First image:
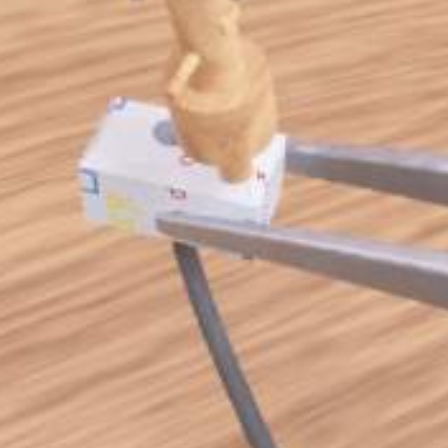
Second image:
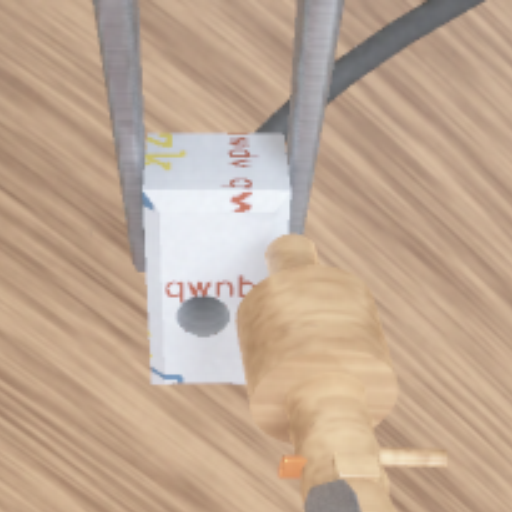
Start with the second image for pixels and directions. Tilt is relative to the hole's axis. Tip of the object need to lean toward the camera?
No

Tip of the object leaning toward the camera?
Yes

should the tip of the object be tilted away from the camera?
yes

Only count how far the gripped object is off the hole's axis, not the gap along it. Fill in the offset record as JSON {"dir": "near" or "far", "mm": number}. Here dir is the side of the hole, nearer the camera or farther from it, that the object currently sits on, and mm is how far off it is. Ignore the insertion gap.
{"dir": "near", "mm": 12.9}

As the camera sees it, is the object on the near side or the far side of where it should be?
the near side

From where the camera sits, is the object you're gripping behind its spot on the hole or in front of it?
In front

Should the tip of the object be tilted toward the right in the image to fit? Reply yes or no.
yes

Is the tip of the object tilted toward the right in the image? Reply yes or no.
no

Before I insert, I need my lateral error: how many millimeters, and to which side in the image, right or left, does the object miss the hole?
10.4 mm, right

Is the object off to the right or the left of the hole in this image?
The right
